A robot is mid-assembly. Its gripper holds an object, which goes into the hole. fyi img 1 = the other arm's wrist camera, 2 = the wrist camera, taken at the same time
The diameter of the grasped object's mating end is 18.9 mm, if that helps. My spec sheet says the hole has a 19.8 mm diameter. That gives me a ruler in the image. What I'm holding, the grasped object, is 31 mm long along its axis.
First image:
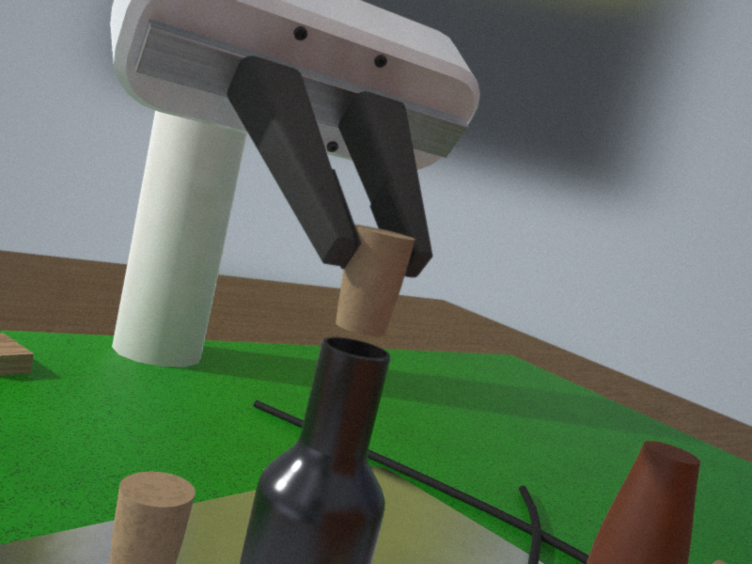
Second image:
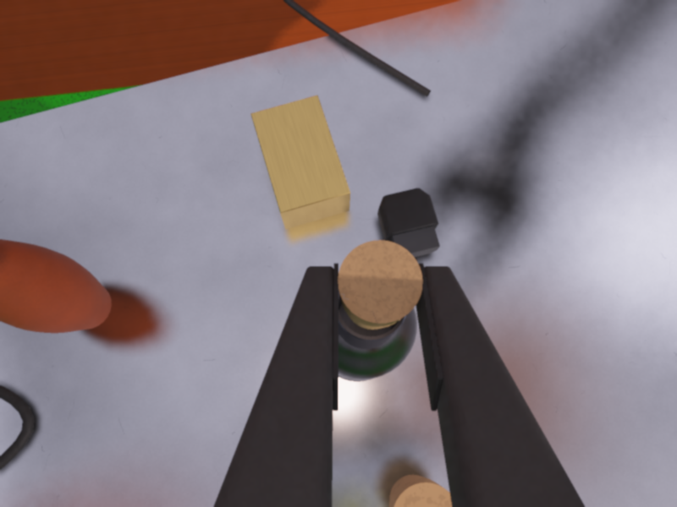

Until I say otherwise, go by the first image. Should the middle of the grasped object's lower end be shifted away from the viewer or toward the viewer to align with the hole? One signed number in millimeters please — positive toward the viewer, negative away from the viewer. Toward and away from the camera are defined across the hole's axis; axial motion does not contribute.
0.3
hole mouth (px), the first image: (356, 347)
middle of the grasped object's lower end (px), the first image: (360, 328)
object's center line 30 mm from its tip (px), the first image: (382, 236)
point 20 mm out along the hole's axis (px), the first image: (371, 287)
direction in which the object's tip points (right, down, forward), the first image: [-0.23, 0.96, 0.14]
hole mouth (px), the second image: (370, 303)
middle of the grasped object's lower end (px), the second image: (372, 301)
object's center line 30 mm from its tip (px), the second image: (379, 282)
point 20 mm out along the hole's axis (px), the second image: (375, 292)
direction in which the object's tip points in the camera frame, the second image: [0.00, 0.24, 0.97]
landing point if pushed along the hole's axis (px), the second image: (371, 305)
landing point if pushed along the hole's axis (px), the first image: (356, 347)
